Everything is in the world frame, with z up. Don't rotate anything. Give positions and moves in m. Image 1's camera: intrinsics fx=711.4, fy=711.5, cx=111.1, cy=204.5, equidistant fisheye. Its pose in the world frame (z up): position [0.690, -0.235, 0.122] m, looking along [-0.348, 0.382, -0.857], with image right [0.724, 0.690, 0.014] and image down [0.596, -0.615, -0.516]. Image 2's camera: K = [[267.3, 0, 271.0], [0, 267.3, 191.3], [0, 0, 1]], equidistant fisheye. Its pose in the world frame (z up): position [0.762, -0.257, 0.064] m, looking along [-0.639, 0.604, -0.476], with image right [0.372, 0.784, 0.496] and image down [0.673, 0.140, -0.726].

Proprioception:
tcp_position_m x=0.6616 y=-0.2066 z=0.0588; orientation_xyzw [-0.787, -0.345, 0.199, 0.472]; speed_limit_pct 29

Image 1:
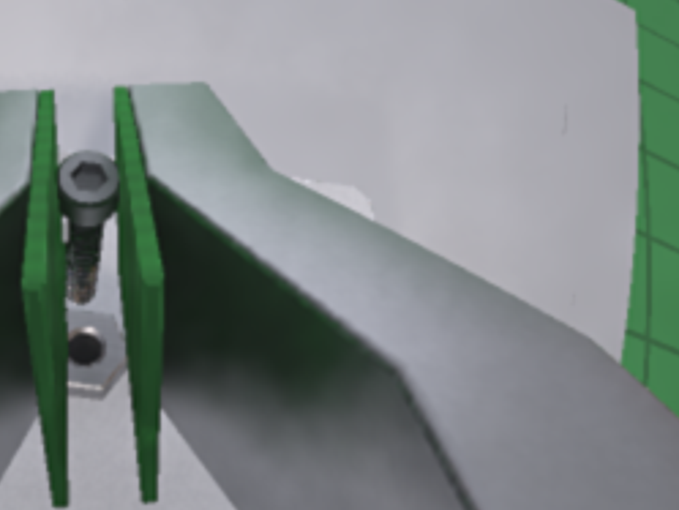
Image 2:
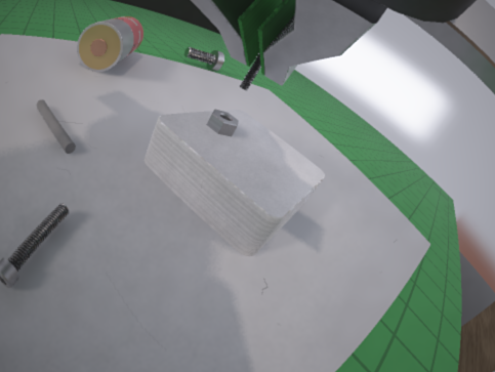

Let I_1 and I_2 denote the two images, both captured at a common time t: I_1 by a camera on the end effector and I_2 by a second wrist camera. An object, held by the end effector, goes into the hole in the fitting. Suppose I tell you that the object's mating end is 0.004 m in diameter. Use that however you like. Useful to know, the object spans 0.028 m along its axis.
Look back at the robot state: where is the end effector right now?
x=0.6616 y=-0.2066 z=0.0588
